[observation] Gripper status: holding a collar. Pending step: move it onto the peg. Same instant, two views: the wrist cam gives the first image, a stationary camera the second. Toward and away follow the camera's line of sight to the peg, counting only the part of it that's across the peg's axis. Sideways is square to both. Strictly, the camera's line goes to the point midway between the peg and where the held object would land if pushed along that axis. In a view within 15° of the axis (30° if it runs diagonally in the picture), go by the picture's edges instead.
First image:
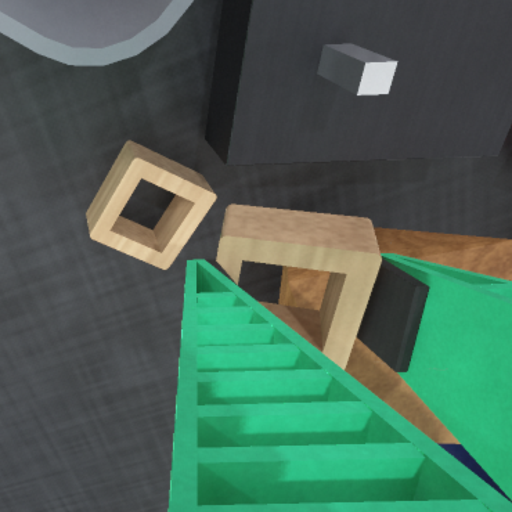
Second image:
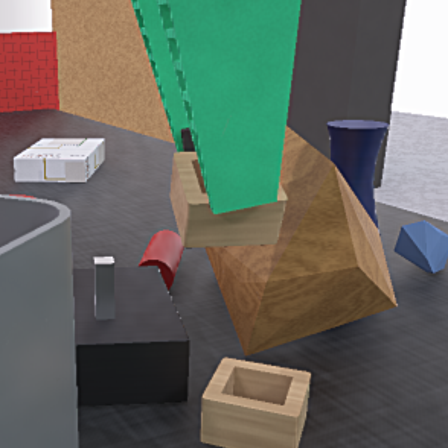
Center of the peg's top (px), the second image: (103, 260)
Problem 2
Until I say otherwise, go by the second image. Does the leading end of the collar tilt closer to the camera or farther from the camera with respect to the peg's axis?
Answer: Farther
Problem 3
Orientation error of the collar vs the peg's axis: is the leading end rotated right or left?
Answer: Left
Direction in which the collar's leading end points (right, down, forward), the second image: [0.02, 0.75, 0.67]
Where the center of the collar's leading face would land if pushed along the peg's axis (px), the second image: (218, 275)
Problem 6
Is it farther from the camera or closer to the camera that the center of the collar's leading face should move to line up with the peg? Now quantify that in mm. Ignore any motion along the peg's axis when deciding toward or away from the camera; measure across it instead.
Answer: Farther, 13.7 mm
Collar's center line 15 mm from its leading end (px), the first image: (283, 304)
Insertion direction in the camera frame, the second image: [0.03, 0.93, 0.37]
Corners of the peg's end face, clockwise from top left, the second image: (93, 257), (112, 256), (114, 263), (94, 263)
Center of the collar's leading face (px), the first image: (283, 268)
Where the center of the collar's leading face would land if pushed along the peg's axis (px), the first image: (255, 230)
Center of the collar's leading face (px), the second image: (220, 218)
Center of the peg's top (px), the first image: (377, 78)
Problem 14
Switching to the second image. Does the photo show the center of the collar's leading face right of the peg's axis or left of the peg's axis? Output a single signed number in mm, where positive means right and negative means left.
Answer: +37.6
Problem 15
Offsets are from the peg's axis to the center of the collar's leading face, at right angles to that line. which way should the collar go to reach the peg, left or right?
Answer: left
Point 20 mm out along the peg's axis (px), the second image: (103, 203)
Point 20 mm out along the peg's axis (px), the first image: (431, 103)
